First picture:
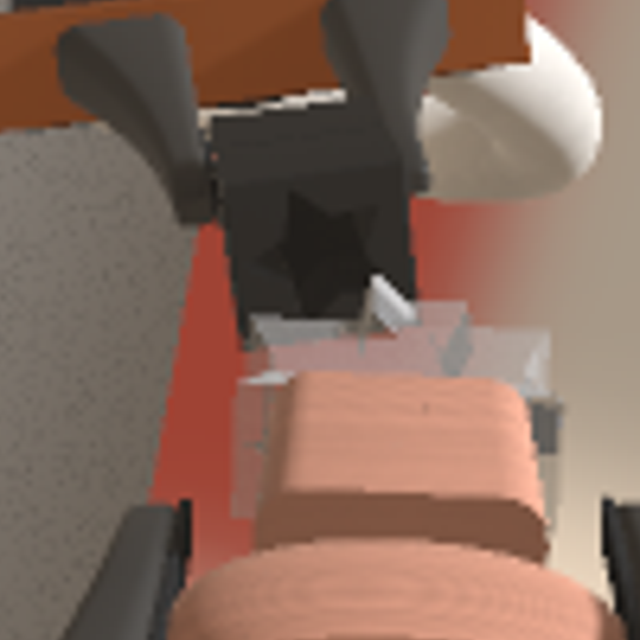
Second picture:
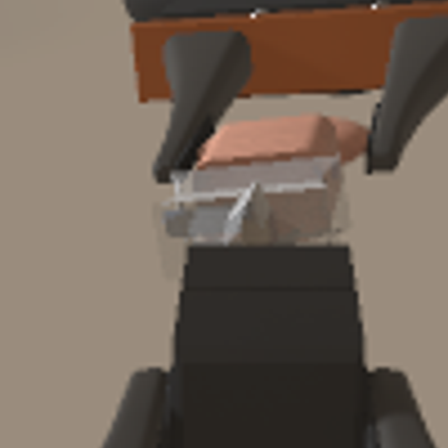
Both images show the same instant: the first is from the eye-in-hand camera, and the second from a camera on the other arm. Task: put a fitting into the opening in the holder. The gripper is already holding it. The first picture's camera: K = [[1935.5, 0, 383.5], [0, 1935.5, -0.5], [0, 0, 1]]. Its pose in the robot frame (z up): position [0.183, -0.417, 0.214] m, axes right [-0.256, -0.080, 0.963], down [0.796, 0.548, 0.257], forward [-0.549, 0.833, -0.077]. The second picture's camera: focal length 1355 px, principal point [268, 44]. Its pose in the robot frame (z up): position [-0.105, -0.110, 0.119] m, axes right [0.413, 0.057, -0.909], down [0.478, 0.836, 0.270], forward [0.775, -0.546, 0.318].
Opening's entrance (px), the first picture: [322, 256]
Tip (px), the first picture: [396, 333]
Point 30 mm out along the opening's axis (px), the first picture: [348, 339]
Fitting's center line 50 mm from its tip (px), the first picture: [397, 531]
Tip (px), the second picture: [232, 267]
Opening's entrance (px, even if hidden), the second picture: [268, 315]
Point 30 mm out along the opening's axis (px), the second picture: [268, 242]
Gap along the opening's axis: 24 mm
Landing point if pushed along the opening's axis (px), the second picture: [228, 329]
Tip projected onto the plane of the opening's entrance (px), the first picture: [370, 266]
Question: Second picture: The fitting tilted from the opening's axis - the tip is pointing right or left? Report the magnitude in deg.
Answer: Left, 8°
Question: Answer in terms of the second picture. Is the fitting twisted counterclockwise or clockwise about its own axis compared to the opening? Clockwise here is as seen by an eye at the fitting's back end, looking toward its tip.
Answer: Clockwise
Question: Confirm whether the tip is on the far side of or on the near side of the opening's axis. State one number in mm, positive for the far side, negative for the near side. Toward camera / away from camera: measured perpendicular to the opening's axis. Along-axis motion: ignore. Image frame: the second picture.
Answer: 3
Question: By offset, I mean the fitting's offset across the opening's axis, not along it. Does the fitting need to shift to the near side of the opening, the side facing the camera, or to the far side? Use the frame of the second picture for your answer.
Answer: near
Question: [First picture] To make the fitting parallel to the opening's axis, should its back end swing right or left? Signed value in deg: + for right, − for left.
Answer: 8
